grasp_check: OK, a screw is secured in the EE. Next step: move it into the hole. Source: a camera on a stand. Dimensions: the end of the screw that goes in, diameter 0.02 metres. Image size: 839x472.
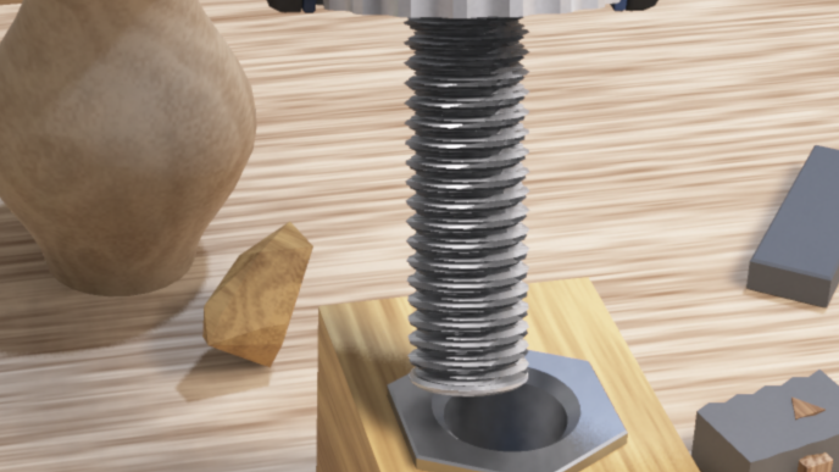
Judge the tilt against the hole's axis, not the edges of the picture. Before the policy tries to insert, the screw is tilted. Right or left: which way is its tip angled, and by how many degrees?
Right, 3.6 degrees

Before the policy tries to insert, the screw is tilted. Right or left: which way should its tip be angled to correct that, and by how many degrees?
Left, 3.6 degrees

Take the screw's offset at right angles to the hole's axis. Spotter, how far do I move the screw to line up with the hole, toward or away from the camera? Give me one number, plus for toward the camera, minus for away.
-1.5 mm

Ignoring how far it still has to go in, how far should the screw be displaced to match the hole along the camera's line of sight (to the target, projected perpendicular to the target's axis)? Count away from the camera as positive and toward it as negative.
+1.5 mm

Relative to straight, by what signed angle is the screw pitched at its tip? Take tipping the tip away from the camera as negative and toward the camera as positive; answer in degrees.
+19.2°

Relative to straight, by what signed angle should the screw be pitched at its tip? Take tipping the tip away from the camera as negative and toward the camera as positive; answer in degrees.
-19.2°

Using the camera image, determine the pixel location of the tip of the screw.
[468, 380]

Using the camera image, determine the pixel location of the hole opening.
[506, 406]

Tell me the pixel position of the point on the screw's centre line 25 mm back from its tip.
[467, 229]

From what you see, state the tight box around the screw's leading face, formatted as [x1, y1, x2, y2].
[413, 365, 524, 396]

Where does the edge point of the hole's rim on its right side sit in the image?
[568, 410]

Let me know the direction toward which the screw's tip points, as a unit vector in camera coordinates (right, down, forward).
[0.02, 0.98, 0.20]

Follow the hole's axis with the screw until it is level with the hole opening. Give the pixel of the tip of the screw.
[467, 409]
